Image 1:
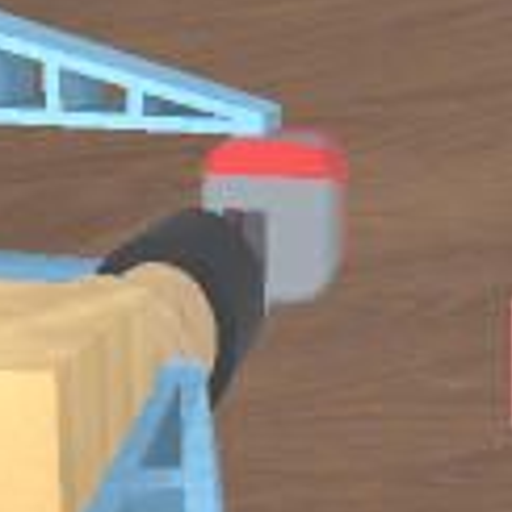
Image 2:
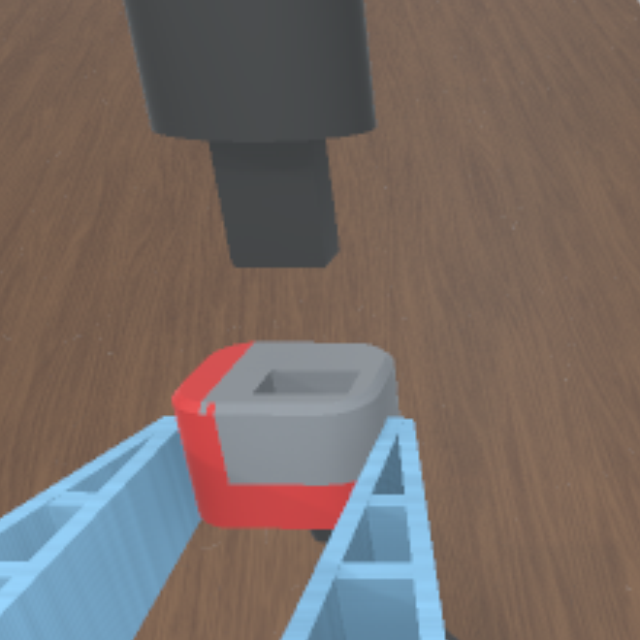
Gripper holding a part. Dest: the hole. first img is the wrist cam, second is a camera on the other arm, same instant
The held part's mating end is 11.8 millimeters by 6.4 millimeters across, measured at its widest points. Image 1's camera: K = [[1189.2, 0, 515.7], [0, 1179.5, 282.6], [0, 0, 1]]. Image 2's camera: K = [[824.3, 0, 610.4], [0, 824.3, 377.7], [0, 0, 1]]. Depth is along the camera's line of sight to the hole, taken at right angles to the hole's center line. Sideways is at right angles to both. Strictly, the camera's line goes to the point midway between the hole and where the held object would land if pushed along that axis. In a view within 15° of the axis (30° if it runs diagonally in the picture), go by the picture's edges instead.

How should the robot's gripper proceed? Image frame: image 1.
It's lined up and straight, so push it straight in.
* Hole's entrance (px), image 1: [245, 246]
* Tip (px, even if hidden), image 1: [222, 269]
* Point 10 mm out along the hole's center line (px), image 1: [232, 259]
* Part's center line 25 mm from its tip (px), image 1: [181, 313]
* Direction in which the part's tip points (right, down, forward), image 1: [-0.02, -0.25, 0.97]
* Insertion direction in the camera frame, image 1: [-0.02, -0.25, 0.97]
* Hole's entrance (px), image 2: [308, 382]
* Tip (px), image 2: [287, 260]
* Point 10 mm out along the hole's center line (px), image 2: [297, 315]
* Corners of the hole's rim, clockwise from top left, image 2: [271, 370], [360, 371], [347, 394], [252, 393]
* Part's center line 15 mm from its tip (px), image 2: [269, 141]
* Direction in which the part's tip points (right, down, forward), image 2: [-0.02, 0.90, 0.45]
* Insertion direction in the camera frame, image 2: [-0.02, 0.90, 0.45]
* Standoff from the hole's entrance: 17.6 mm
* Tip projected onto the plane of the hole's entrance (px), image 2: [306, 381]
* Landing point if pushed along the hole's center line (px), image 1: [246, 245]
